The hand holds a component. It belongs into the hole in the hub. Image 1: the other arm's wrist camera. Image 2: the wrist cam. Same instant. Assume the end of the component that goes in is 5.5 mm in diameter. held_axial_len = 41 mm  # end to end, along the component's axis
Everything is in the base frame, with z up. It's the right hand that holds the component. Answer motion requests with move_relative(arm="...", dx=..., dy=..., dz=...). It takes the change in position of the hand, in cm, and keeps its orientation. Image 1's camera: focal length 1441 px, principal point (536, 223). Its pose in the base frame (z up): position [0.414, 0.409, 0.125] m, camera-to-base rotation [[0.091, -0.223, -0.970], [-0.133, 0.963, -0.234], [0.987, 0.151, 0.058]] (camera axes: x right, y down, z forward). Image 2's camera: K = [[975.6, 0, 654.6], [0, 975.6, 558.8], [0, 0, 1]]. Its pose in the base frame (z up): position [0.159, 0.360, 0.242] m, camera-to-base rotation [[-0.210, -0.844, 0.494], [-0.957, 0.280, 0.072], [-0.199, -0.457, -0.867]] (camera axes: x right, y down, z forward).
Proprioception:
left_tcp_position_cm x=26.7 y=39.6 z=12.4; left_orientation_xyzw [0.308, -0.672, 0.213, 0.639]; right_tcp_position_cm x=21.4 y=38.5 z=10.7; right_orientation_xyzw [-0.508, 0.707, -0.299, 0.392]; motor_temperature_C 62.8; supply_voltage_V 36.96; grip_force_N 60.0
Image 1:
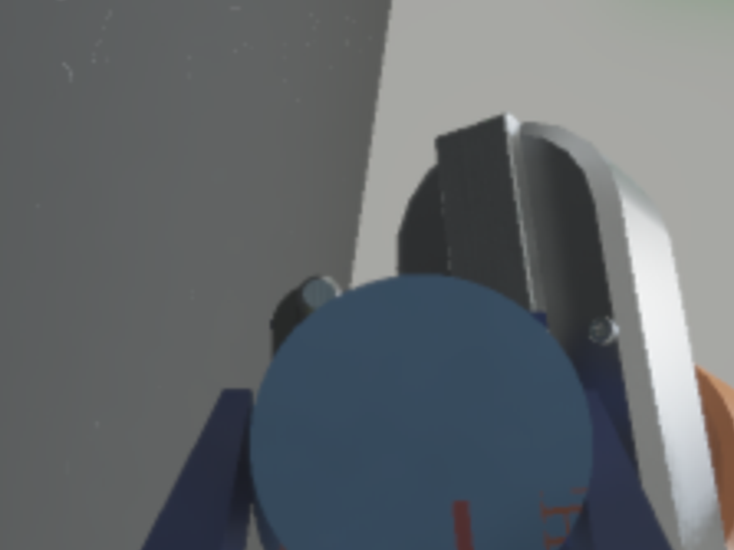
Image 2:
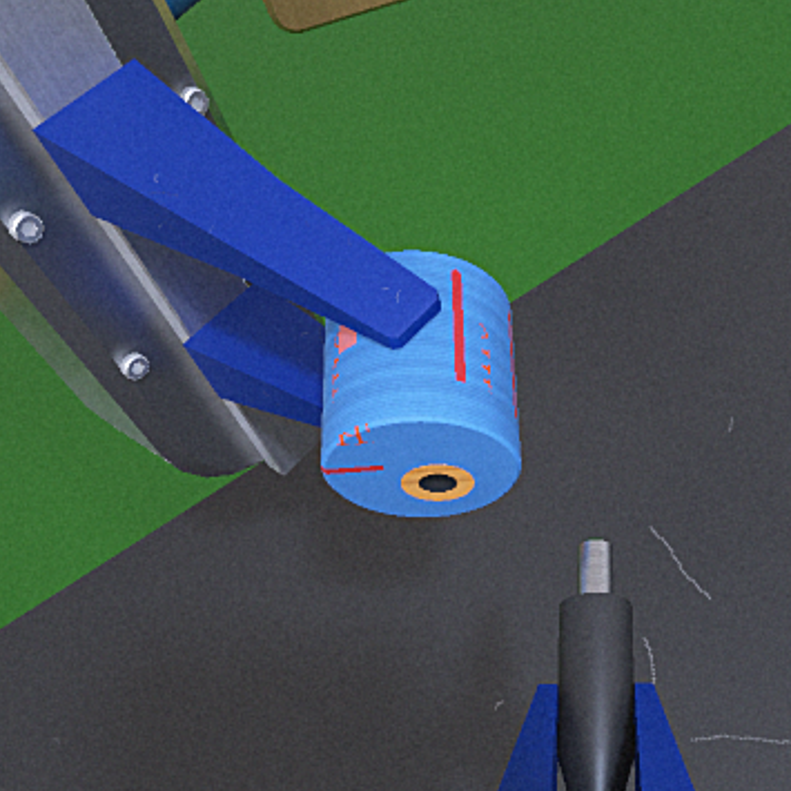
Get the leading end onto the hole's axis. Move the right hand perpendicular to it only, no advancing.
move_relative(arm="right", dx=0.2, dy=2.3, dz=0.8)
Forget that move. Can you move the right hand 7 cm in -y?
move_relative(arm="right", dx=0.0, dy=-7.0, dz=0.0)
